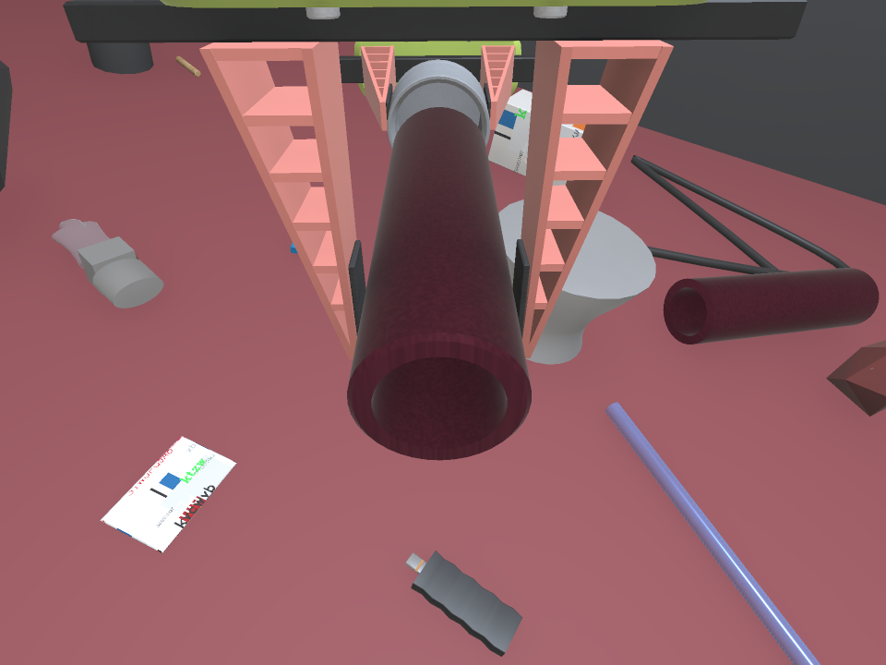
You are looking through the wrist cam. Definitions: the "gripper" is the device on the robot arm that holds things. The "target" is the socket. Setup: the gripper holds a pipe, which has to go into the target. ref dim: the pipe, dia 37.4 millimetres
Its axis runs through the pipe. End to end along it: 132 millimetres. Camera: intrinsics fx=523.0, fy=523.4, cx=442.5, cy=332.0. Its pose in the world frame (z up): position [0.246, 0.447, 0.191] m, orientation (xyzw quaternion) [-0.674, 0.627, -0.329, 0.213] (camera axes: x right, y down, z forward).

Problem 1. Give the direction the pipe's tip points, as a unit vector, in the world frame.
[1.00, -0.01, -0.09]
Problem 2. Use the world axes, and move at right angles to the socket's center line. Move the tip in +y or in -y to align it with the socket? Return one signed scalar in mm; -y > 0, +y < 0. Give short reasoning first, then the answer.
Move right ≈ -0.2 mm, along [0.01, -0.98, 0.18]
Move away from the camera ≈ -0.4 mm, along [-0.05, -0.18, -0.98]
y: -0.2 × -0.98 + -0.4 × -0.18 = 0.3 mm
=> -0.3
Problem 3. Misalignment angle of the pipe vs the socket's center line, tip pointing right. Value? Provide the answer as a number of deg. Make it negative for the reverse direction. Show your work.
Tip at (439, 156)
50 mm back along its center line: (439, 215)
If it were straight, that would be at (440, 220)
The difference has a component of 0.8 px left
At about 3.09 px/mm, that's 0.8 / 3.09 = 0.3 mm
Its rear end leans asin(0.3 / 50) = 0° that way
=> 0
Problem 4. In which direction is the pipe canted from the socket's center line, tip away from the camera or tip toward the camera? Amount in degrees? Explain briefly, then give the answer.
If it were straight, the pipe would be seen about 23° from end-on
It's seen about 21° from end-on
Its rear end leans 23 - 21 = 2° toward the camera, so its tip points away from the camera
=> 2° away
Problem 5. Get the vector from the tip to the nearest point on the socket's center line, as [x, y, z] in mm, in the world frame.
[0.0, 0.2, 0.4]
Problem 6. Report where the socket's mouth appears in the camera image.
(438, 130)
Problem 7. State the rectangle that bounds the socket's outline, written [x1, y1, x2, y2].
[395, 84, 482, 171]
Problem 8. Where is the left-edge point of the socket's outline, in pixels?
(395, 131)
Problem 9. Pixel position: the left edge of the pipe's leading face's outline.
(392, 156)
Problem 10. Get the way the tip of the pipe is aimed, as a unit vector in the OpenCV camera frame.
[-0.01, -0.64, 0.77]
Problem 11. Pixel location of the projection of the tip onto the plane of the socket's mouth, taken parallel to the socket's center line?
(439, 131)
